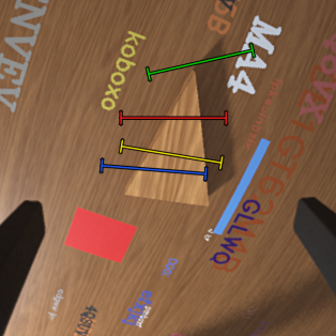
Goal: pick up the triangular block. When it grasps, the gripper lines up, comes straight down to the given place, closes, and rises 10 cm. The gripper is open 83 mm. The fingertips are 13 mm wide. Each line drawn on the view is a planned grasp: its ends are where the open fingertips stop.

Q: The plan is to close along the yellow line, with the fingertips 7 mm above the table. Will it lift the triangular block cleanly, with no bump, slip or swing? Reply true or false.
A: true
